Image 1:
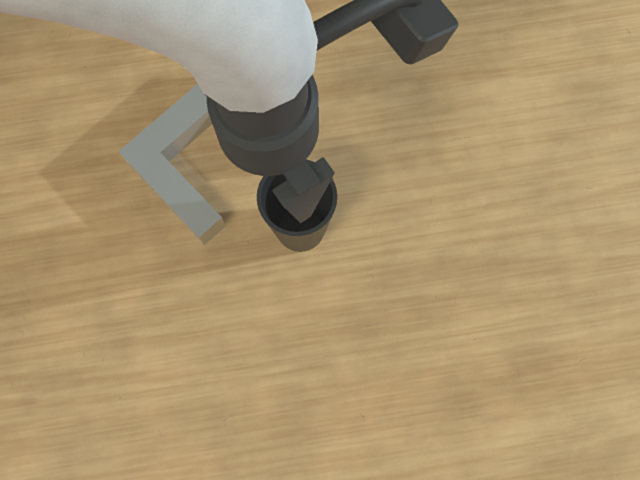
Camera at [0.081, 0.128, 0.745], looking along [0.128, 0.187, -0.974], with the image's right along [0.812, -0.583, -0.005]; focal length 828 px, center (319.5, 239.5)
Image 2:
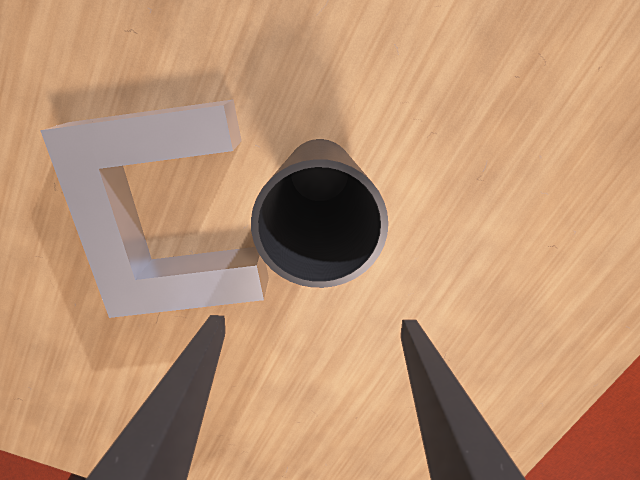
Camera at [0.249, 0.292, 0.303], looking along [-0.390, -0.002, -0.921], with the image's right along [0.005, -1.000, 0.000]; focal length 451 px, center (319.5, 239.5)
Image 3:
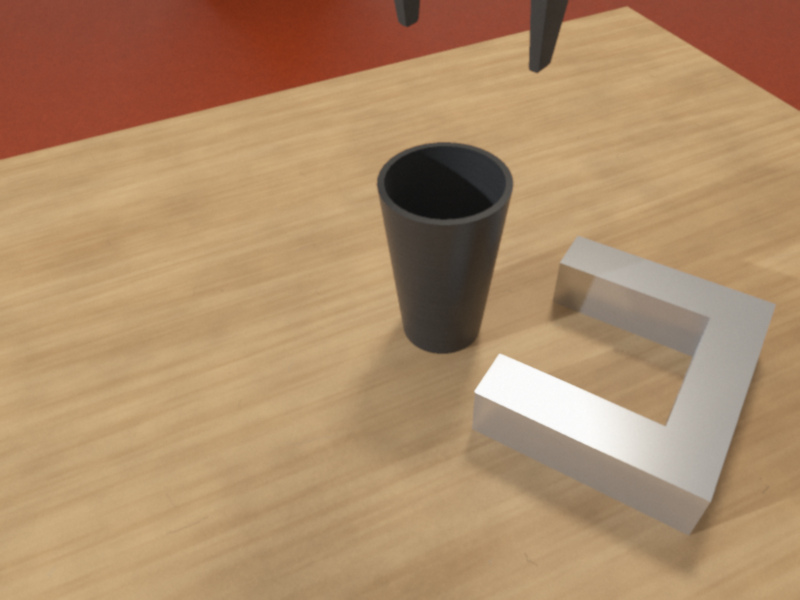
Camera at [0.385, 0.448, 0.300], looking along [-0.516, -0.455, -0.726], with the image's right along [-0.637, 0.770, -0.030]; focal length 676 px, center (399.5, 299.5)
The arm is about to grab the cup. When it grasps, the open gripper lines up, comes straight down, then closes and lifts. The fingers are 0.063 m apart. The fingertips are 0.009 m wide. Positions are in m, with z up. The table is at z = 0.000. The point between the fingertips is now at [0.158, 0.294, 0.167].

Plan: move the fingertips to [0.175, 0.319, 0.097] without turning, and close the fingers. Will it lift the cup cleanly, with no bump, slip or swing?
Yes.

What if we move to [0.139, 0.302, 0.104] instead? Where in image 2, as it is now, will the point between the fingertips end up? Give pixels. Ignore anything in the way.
[299, 287]

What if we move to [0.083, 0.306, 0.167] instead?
[285, 477]

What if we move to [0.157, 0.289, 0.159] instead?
[326, 316]

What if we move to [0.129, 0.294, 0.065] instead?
[315, 270]

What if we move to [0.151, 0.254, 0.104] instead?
[395, 267]

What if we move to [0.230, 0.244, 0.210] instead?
[551, 151]

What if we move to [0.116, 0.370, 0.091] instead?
[175, 313]
